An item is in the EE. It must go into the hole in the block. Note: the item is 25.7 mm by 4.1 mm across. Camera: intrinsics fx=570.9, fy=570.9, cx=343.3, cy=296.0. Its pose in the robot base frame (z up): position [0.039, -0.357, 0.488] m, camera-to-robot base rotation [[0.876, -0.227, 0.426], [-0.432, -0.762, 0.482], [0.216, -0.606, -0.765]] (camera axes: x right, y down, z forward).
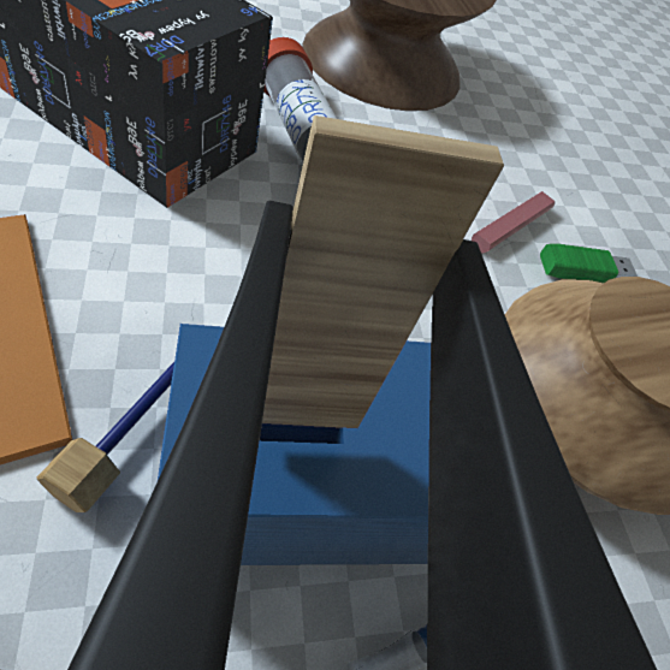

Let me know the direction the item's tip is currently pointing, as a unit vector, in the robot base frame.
[-0.01, 0.00, -1.00]
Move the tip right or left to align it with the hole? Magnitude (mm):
left, 2.2 mm
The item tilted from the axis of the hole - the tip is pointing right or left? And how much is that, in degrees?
0°
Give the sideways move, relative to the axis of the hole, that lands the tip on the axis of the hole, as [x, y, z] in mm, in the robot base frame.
[-1.5, 1.7, 0.0]
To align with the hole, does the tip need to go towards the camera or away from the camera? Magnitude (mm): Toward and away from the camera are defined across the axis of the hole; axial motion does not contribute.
away, 0.3 mm
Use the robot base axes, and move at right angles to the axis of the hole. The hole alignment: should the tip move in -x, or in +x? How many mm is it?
-x, 1.5 mm
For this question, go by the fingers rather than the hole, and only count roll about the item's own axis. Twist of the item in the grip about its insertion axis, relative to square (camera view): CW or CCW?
CCW
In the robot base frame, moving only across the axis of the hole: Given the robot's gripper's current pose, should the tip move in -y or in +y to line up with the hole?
+y
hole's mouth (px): (290, 431)
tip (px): (304, 418)
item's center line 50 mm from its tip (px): (355, 285)
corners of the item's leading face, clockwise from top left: (250, 406), (356, 413), (357, 428), (249, 422)
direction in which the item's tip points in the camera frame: [-0.23, 0.61, 0.76]
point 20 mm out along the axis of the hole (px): (302, 393)
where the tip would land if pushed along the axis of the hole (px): (298, 435)
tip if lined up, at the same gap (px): (296, 413)
